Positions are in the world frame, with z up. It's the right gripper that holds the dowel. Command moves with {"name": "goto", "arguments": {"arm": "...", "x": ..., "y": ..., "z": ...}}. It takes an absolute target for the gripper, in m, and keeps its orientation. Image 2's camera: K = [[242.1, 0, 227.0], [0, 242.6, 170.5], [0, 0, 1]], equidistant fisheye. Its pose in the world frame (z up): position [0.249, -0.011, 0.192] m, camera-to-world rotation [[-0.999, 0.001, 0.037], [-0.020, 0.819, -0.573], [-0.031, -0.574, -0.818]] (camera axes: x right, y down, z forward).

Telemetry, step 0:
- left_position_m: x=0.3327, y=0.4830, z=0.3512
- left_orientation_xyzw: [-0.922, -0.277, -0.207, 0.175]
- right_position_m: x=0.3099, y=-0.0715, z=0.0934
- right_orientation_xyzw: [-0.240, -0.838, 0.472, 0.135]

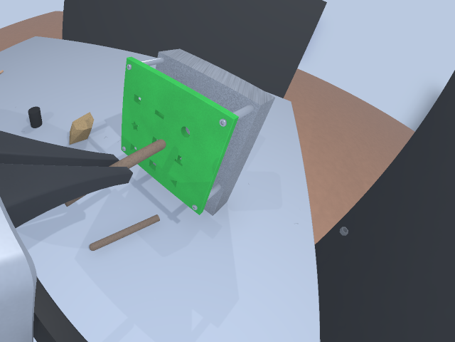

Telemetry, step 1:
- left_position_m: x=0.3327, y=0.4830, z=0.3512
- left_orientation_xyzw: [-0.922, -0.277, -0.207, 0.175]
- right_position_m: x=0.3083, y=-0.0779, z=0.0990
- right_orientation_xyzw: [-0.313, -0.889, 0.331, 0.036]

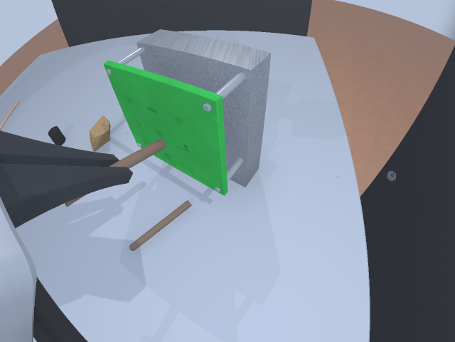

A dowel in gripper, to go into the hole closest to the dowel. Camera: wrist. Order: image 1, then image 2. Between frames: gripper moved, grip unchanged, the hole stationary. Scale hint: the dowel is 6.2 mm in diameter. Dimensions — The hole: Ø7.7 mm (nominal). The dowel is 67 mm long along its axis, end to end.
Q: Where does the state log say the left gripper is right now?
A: x=0.3327, y=0.4830, z=0.3512
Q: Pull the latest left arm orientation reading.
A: [-0.922, -0.277, -0.207, 0.175]
